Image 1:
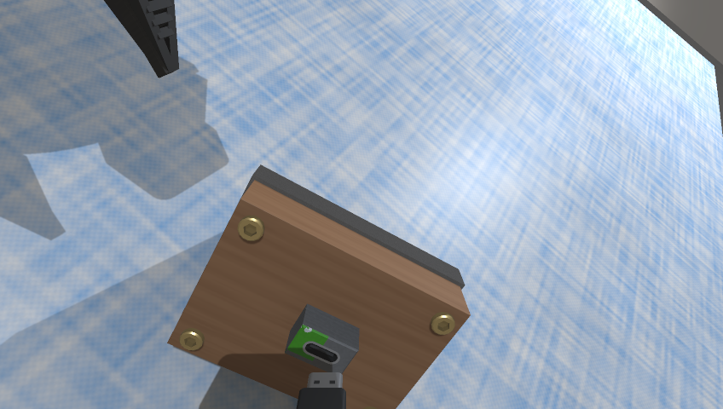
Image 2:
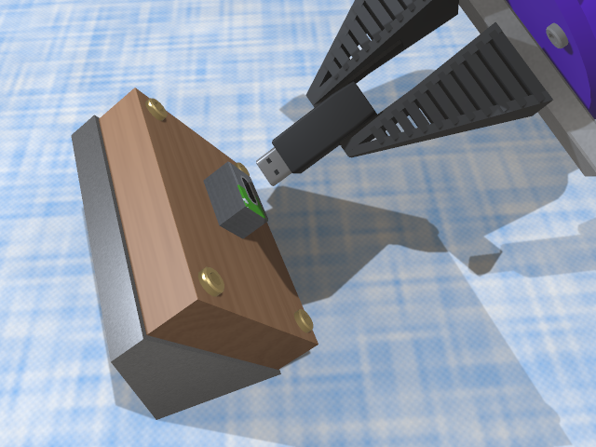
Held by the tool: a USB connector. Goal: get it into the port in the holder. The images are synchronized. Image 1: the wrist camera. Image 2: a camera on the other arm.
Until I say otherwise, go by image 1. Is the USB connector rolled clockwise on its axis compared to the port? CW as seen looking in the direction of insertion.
no

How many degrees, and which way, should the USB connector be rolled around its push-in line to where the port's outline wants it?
30° clockwise.

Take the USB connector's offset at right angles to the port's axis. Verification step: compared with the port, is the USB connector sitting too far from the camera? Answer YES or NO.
YES

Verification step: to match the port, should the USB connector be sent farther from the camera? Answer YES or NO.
NO

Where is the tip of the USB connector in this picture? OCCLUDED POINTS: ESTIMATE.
[325, 375]

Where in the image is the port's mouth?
[321, 352]

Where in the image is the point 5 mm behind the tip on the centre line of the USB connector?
[324, 391]

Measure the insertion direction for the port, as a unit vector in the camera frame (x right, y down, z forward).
[0.00, -0.36, 0.93]

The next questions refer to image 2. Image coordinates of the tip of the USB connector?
[264, 173]

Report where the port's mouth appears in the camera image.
[249, 190]

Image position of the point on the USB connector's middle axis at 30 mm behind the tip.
[357, 104]

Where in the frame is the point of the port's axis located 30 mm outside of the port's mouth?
[342, 120]

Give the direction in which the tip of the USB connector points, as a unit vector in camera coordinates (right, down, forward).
[-0.79, 0.56, 0.26]

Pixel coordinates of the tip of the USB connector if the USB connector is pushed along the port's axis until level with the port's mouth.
[249, 185]

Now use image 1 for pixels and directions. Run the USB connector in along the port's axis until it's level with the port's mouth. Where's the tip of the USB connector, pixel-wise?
[327, 360]
